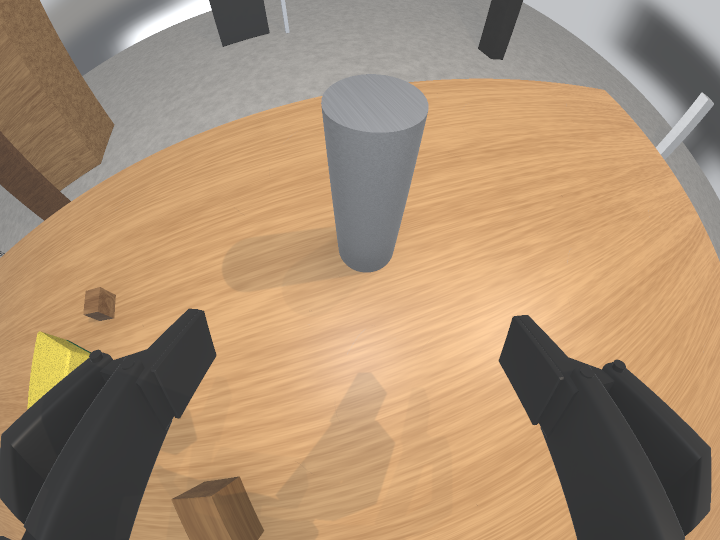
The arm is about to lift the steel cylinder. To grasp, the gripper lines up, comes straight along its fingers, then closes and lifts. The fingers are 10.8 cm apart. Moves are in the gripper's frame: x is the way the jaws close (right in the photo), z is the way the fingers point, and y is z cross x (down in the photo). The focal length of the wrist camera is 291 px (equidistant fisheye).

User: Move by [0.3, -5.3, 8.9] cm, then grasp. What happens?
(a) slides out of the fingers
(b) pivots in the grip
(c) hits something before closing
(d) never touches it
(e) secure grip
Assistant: e
